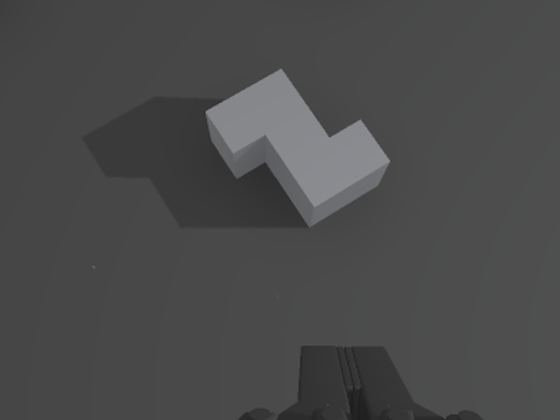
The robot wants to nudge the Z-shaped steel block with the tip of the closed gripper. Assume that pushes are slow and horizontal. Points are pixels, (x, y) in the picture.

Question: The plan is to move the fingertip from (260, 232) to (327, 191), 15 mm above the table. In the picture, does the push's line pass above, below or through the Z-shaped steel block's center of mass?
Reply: Below it

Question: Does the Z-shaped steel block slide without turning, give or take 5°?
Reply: No.
